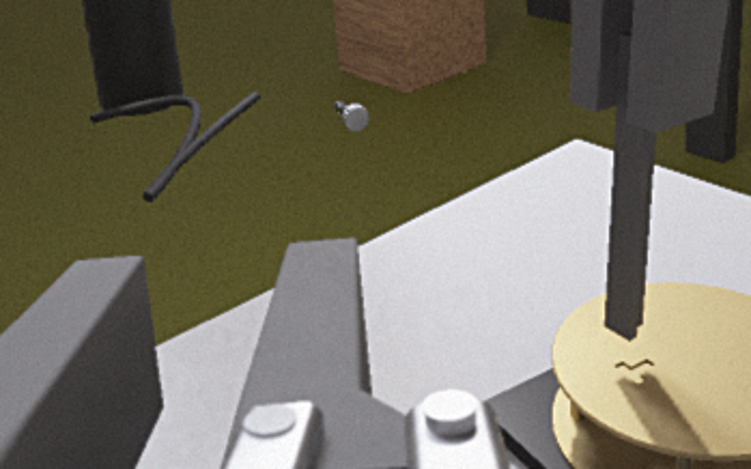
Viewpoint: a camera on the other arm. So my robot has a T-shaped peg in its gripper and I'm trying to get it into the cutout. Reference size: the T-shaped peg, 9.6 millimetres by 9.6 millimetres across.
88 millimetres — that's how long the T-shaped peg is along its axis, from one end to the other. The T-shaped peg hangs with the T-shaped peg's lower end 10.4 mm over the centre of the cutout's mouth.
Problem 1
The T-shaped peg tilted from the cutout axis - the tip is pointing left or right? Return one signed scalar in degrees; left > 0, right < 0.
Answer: 3
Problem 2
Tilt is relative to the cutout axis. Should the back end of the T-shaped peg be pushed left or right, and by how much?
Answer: Left, 3°
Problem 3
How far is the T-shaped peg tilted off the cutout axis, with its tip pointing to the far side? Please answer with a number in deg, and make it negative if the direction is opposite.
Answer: -3
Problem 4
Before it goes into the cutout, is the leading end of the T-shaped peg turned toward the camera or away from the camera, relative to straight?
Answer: toward
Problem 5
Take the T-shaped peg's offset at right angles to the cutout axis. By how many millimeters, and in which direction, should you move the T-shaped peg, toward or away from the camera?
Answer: 3.6 mm toward the camera
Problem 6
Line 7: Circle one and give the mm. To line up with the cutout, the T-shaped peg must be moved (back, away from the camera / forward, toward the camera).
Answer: Forward, toward the camera, 3.6 mm
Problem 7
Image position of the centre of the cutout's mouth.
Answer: (638, 367)
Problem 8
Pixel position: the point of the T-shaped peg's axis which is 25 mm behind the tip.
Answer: (632, 251)
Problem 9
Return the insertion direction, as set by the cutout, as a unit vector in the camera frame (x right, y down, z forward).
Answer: [0.07, 0.94, 0.34]
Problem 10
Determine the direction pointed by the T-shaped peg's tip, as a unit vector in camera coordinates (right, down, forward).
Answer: [0.02, 0.95, 0.30]
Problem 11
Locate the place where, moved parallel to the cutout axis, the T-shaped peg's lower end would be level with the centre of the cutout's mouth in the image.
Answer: (627, 359)
